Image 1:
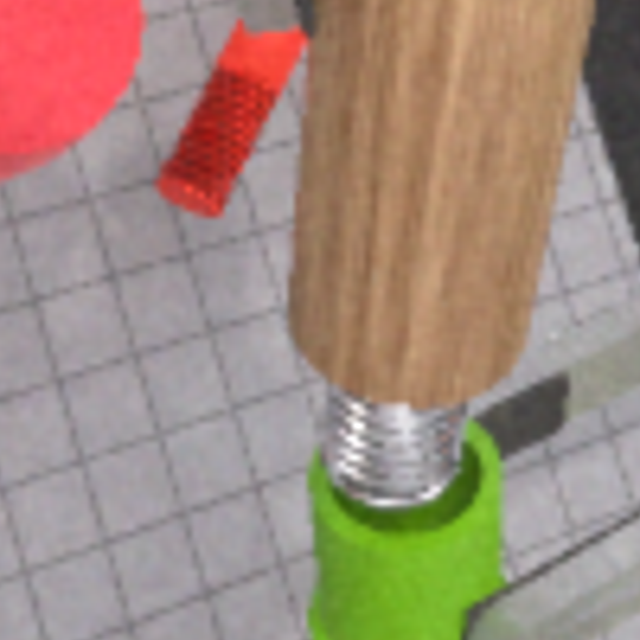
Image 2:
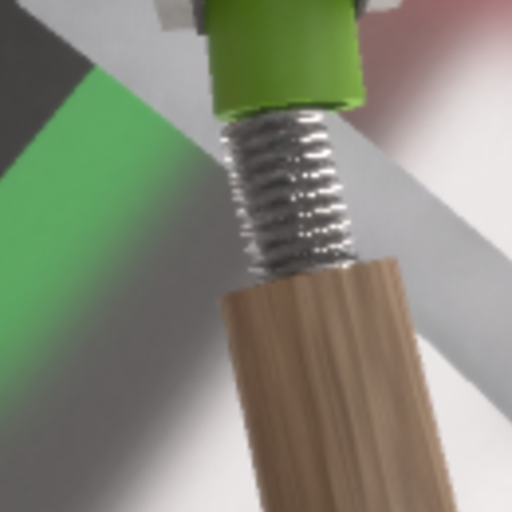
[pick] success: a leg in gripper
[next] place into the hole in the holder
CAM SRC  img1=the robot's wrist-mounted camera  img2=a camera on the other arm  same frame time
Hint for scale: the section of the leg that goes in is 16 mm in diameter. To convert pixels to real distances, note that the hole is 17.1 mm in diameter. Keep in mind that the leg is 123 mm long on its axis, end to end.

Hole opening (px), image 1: (405, 473)
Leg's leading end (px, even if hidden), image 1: (388, 454)
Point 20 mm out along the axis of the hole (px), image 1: (399, 345)
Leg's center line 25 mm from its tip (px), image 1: (410, 298)
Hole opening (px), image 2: (289, 110)
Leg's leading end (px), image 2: (272, 120)
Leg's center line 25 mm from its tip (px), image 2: (311, 295)
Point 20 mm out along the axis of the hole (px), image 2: (305, 252)
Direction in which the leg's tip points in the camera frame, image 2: [-0.21, -0.95, 0.25]
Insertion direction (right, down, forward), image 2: [-0.10, -0.98, 0.18]
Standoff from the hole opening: 1 mm
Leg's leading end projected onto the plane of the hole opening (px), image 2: (271, 112)
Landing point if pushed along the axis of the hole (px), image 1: (388, 461)

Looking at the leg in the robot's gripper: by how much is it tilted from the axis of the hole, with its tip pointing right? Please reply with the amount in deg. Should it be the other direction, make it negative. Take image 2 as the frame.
-6

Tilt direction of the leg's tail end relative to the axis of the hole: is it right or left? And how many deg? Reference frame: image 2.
Right, 6°

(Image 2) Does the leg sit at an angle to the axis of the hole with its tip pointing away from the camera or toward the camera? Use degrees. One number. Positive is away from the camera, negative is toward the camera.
+4

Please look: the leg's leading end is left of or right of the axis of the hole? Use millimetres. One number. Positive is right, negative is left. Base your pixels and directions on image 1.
-2
